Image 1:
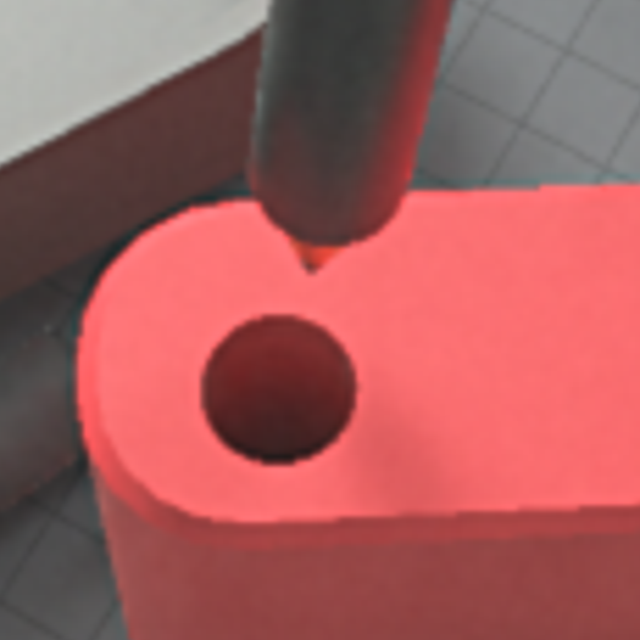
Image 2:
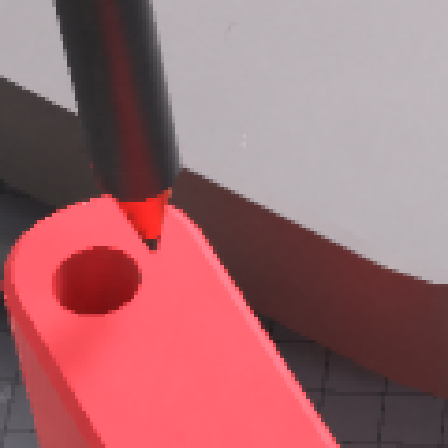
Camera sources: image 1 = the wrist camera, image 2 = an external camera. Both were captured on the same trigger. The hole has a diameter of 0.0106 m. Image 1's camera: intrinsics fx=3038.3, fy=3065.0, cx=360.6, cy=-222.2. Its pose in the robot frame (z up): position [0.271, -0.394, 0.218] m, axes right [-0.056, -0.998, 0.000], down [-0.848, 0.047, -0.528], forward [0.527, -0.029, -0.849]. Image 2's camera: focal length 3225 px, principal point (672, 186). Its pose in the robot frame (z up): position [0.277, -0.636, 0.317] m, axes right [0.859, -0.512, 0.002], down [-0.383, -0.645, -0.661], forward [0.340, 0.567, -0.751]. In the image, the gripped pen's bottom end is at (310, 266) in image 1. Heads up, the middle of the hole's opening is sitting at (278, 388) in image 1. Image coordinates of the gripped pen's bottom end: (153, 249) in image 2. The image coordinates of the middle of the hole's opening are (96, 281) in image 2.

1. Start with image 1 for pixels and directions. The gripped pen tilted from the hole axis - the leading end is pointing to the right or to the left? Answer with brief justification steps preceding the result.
Leading end at (310, 266)
30 mm back along its center line: (346, 80)
If it were straight, that would be at (303, 64)
The difference has a component of 41.6 px to the right
At about 17.08 px/mm, that's 41.6 / 17.08 = 2.4 mm
Its back end leans asin(2.4 / 30) = 5° that way, so its leading end points to the left
So: left
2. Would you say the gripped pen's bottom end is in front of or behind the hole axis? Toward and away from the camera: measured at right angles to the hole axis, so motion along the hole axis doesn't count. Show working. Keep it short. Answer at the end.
Image 1: leading end at (310, 266), hole at (278, 388)
Image 2: leading end at (153, 249), hole at (96, 281)
Let g be the gap along the axis, d the offset away from image 1's camera, and s the offset to the right in image 1
s ≈ 2.6 mm
In image 1 it looks 7.8 mm out along the axis: 0.35 g + 0.94 d - 0.02 s = 7.8
In image 2 it looks 2.3 mm out along the axis: 0.65 g + 0.2 d - 0.73 s = 2.3
Solving: g = 4.4 mm, d = 6.7 mm
So: behind
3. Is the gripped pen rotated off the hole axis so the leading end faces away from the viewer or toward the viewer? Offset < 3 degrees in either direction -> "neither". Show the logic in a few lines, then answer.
Leading end at (310, 266)
30 mm back along its center line: (346, 80)
If it were straight, that would be at (303, 64)
The difference has a component of 17.0 px toward the viewer
At about 15.5 px/mm, that's 17.0 / 15.5 = 1.1 mm
Its back end leans asin(1.1 / 30) = 2° that way, so its leading end points away from the viewer
So: neither
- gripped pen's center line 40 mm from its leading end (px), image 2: (109, 34)
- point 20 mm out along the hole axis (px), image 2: (73, 168)
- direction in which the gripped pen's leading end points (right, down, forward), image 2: [-0.01, 0.59, 0.81]
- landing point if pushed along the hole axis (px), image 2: (157, 272)
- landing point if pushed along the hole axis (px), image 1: (311, 291)
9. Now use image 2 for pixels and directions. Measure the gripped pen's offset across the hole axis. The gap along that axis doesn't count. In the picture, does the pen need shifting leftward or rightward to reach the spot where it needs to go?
It needs shifting leftward.
